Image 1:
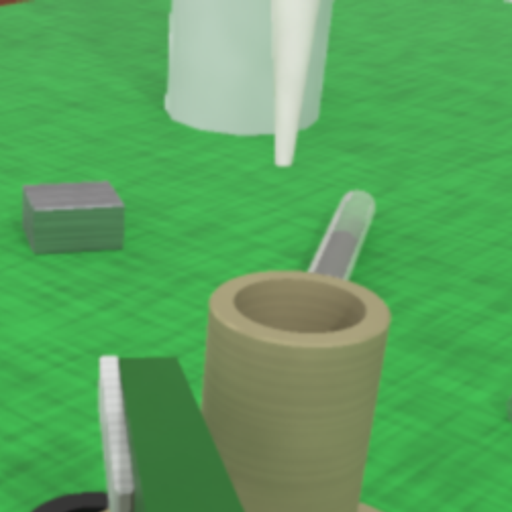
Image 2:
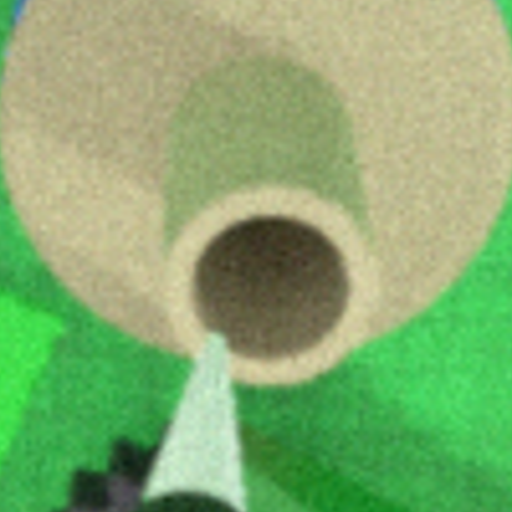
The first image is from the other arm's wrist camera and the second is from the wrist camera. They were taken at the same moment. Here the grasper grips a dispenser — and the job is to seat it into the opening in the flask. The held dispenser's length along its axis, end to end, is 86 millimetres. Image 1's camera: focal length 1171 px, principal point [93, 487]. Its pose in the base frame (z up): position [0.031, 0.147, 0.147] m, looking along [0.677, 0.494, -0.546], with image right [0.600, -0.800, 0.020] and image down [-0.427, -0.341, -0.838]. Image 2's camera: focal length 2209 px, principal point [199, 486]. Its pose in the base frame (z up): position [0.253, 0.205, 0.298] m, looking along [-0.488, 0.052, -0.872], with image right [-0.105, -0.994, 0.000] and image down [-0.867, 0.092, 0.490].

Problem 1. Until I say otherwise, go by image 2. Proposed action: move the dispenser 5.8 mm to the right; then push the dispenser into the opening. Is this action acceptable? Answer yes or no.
No. Swing the dispenser's rear end 3 deg to the right, pivoting on its leading end. Then make that move, and guide it straight in.
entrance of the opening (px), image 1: [299, 304]
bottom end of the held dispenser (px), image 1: [283, 163]
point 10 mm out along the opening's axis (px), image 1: [309, 229]
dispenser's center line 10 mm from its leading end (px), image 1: [289, 79]
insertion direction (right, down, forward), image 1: [-0.02, 0.84, 0.55]
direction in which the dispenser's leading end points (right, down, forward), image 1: [0.01, 0.87, 0.50]
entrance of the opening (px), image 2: [270, 288]
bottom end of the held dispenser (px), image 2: [215, 342]
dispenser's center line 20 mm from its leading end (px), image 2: [203, 433]
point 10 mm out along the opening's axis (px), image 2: [272, 329]
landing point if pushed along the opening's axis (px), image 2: [214, 274]
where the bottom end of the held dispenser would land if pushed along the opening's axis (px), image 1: [270, 287]
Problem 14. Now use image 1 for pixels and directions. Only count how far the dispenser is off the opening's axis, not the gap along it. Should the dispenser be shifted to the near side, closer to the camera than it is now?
Yes
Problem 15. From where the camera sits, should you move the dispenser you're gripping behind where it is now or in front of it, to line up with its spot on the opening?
In front
